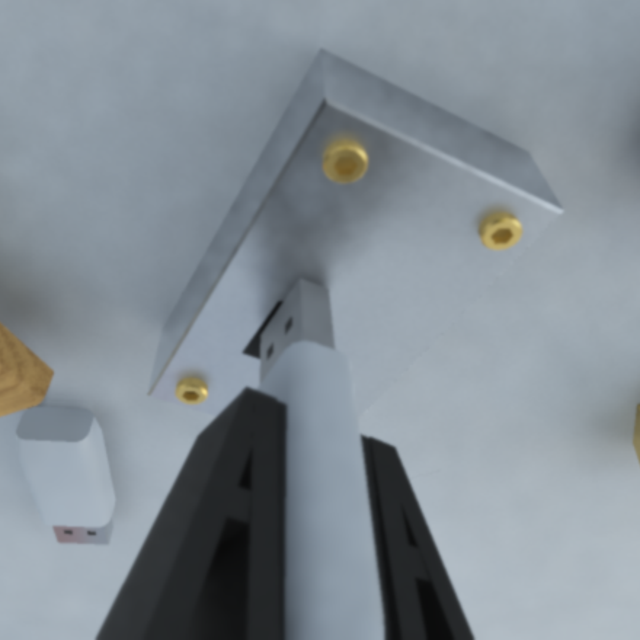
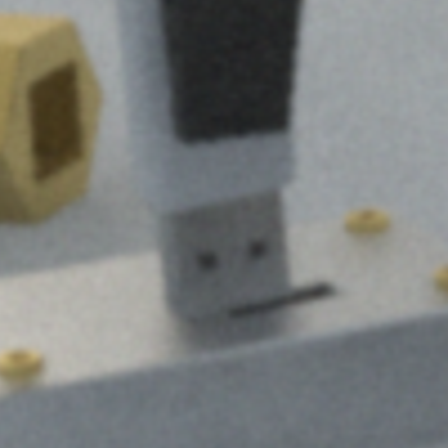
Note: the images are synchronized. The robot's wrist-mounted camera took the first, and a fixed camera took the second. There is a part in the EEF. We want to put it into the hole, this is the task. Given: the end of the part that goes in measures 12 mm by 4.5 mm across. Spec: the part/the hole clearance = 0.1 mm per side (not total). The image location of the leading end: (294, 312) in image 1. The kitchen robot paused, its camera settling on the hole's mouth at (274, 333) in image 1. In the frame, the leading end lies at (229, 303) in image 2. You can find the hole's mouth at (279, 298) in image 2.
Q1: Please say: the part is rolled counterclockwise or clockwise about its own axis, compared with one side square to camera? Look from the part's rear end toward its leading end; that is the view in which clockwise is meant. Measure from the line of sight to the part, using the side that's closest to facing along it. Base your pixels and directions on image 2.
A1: Counterclockwise

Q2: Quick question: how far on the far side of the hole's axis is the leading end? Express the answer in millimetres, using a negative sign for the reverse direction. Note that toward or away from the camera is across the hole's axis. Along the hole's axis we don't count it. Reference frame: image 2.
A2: -1.6

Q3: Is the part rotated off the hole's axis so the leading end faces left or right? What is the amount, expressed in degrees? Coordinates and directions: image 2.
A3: Right, 2.1 degrees

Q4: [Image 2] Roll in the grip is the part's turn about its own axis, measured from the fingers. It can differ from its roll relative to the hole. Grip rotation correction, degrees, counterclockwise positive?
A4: -6.6°

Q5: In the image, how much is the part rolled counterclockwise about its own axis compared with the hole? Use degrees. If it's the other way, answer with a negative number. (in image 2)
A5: 0.3

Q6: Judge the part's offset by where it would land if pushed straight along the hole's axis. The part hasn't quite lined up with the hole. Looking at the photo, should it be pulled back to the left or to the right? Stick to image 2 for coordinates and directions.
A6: It should be pulled back to the right.

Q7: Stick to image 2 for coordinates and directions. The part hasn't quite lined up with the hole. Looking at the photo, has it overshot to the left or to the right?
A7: It has overshot to the left.

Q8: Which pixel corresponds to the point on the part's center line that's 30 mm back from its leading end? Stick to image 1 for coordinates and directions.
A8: (300, 537)

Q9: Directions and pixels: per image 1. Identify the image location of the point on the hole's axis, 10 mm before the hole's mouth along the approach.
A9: (272, 392)

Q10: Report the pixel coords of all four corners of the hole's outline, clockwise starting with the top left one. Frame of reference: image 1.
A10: (278, 299), (310, 311), (270, 363), (241, 353)

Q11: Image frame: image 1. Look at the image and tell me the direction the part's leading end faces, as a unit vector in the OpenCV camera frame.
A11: [-0.01, -0.57, 0.82]

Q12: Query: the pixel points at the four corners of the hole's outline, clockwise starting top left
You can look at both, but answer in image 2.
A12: (213, 303), (326, 281), (346, 294), (232, 316)

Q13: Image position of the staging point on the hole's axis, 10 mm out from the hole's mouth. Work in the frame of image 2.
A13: (274, 203)

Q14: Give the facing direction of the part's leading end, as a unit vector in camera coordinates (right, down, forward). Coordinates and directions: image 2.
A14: [0.09, 0.95, 0.30]

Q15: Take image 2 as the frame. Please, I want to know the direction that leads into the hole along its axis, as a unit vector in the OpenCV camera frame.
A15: [0.05, 0.96, 0.29]

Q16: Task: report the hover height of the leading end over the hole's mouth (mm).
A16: 0.4 mm

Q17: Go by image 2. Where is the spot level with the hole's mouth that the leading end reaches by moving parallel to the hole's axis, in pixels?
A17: (229, 307)

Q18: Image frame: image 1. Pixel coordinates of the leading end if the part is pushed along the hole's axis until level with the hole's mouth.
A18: (294, 310)
